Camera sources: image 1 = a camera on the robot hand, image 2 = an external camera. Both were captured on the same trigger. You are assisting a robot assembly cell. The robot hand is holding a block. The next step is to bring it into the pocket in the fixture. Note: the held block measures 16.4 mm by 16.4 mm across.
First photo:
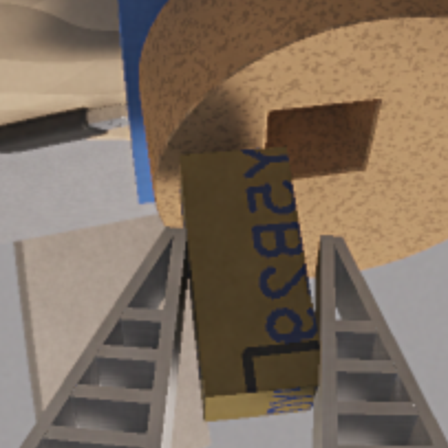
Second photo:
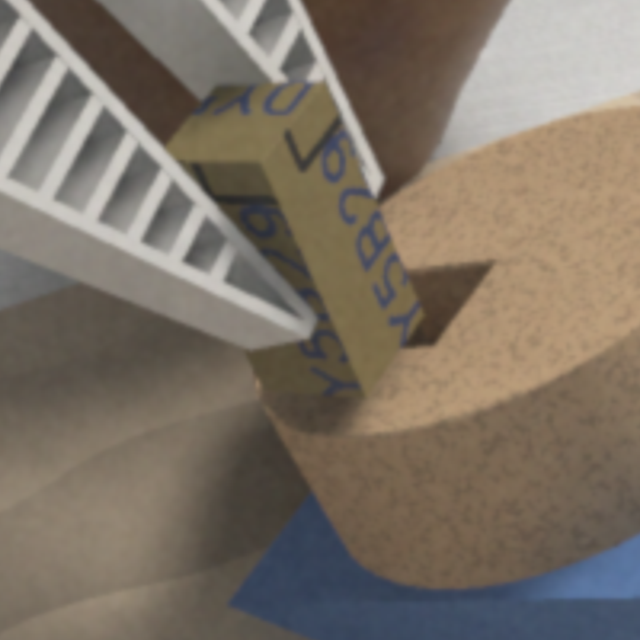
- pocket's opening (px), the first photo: (319,142)
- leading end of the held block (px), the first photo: (231,175)
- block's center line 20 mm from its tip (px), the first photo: (246,291)
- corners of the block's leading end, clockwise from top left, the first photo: (179,154), (286,146), (277,194), (180,202)
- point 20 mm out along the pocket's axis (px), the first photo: (348,243)
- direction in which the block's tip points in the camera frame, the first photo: [-0.13, -0.85, 0.51]
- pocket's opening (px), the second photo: (411,307)
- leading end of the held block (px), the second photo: (343,353)
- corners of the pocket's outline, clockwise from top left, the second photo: (391,273), (494,261), (432,343), (328,353)
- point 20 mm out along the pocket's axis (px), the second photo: (345,186)
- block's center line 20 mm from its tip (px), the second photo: (289,233)
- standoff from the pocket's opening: 4 mm
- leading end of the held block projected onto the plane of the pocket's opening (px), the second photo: (358,379)
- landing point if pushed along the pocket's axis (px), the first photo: (226,154)
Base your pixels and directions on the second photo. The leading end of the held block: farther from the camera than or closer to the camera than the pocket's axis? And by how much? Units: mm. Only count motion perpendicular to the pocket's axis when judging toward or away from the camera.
11 mm closer
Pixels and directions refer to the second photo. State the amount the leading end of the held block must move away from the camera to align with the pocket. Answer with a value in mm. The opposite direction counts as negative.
11
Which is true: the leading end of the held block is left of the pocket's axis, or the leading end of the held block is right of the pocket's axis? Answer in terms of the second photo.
left
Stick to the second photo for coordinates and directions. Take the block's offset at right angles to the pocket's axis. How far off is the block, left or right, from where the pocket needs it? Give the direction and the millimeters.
11 mm left
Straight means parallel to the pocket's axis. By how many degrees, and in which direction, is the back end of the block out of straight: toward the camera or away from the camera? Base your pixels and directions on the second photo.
8°, toward the camera
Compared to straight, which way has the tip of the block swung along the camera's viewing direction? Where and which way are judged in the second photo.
Away from the camera
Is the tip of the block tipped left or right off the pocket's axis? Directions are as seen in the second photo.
left
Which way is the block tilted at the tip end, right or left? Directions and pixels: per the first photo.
Right
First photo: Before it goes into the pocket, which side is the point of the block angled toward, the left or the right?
It's angled toward the right.
